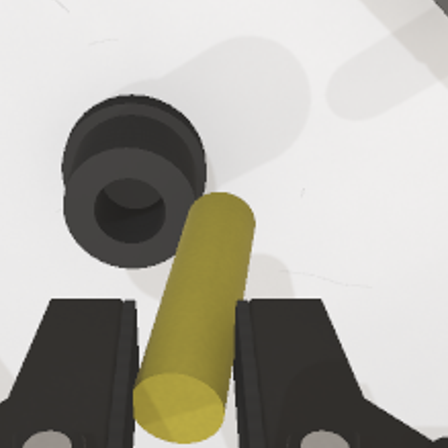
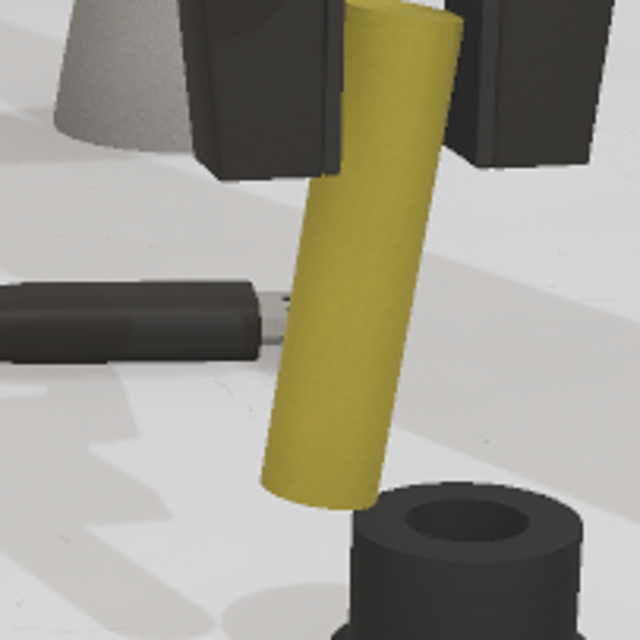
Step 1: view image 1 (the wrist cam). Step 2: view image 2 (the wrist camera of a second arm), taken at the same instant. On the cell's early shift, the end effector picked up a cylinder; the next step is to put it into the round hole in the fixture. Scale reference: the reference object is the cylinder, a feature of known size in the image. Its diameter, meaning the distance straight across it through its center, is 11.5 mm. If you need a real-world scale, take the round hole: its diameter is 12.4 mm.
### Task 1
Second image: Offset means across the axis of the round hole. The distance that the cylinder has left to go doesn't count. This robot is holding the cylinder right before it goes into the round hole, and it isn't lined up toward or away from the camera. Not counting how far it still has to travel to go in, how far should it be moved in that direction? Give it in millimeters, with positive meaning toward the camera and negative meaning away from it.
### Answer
-5 mm
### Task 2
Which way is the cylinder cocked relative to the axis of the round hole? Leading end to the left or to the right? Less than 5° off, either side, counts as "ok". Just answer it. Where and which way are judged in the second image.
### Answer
Left
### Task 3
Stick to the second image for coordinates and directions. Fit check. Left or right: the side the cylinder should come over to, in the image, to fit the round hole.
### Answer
Right
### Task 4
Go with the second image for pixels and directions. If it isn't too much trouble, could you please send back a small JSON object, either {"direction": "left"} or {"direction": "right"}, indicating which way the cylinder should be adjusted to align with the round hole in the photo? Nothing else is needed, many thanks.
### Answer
{"direction": "right"}
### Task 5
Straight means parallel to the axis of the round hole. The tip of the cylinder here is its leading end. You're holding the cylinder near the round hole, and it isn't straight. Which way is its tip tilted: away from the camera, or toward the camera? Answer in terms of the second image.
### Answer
toward
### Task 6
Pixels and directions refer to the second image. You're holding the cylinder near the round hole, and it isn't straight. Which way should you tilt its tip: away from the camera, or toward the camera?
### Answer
away
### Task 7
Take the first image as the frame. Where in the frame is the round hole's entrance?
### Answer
(130, 212)
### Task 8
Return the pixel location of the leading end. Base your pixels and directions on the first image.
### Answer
(221, 223)
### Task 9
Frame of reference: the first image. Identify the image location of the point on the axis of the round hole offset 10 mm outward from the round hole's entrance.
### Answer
(126, 242)
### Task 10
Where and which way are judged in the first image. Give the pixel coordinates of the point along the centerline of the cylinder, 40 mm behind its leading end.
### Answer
(184, 379)
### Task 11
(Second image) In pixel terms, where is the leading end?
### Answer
(318, 490)
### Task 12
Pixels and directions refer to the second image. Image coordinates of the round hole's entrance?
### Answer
(467, 520)
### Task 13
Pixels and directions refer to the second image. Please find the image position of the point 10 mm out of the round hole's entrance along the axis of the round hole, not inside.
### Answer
(471, 422)
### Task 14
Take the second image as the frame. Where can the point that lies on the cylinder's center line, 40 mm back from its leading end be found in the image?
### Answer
(391, 71)
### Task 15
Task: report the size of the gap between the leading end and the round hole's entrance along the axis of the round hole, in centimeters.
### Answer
0.4 cm
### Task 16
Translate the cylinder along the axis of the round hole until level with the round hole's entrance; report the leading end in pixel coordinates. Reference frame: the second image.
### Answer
(317, 533)
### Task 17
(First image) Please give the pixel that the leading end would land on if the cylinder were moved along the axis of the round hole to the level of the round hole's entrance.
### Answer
(220, 210)
